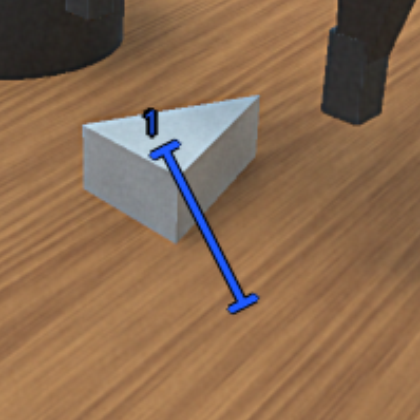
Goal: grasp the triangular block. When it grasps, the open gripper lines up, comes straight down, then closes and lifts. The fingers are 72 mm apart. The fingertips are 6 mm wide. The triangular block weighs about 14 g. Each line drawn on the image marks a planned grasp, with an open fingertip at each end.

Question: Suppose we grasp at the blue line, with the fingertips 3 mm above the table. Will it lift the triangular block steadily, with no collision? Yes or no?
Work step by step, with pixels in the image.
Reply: Open fingertips: (164, 149) and (242, 303)
Way in: clear.
The fingers overlap it by 16 mm from their tips.
Width at the pads: 25 mm
Once gripped, the pads press on it about 20° from head-on.
Weight: about 14 g
Center of mass: (174, 162), 3 mm horizontally from the middle of where it's gripped
The pads can hold that.
Answer: Yes
